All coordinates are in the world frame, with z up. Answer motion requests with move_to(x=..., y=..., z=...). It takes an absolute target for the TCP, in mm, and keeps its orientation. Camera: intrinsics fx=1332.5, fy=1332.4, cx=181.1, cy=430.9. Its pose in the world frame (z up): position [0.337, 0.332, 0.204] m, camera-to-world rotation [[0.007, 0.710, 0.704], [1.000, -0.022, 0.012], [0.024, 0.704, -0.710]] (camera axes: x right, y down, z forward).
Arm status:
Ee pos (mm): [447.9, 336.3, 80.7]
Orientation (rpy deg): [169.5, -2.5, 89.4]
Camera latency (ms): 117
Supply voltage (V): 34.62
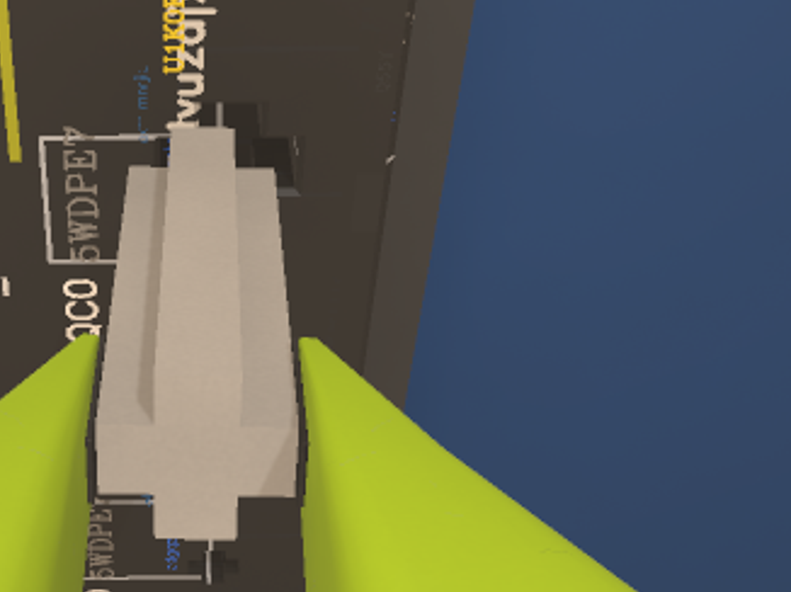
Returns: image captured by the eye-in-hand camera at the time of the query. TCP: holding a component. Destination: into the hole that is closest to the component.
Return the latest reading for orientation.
[169.5, -2.5, 89.4]
